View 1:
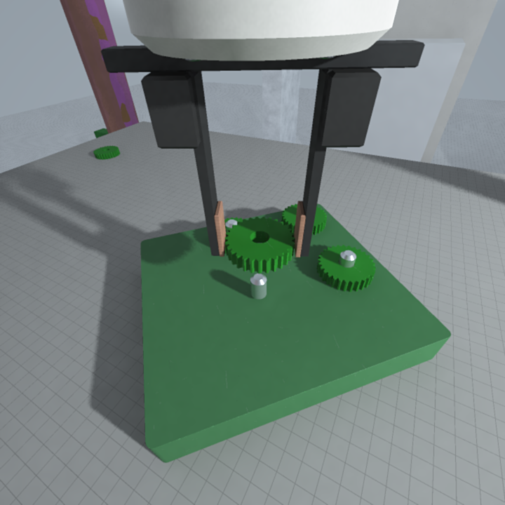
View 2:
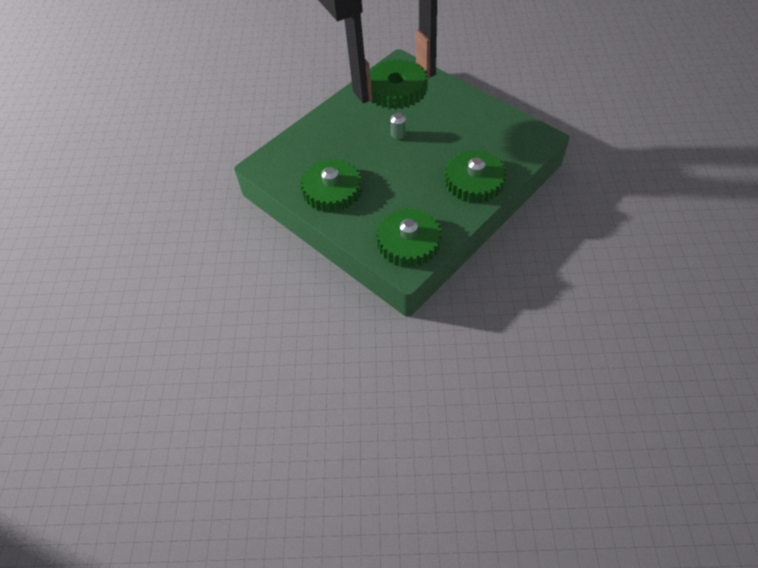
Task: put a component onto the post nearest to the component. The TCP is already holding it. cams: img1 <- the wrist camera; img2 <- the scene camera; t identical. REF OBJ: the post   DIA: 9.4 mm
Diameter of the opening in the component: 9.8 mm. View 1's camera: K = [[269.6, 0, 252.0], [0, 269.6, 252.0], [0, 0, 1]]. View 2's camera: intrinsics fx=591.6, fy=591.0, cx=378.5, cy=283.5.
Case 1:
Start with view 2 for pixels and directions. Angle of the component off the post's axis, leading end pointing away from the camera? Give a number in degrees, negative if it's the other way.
-1

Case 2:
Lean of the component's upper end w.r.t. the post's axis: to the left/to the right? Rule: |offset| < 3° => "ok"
ok

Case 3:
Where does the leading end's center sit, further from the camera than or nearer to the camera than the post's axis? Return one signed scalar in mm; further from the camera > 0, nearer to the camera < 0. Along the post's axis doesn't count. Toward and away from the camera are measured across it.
-1.1
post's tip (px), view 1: (258, 276)
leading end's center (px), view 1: (259, 249)
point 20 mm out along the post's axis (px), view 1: (257, 250)
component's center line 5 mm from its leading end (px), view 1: (259, 241)
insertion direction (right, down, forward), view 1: [0.03, 0.75, 0.66]
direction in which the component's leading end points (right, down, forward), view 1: [0.02, 0.74, 0.68]
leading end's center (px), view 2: (396, 89)
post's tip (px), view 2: (398, 116)
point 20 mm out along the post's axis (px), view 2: (397, 88)
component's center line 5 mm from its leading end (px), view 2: (396, 82)
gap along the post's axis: 20.2 mm
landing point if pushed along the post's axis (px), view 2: (397, 117)
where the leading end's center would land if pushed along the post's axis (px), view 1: (260, 276)
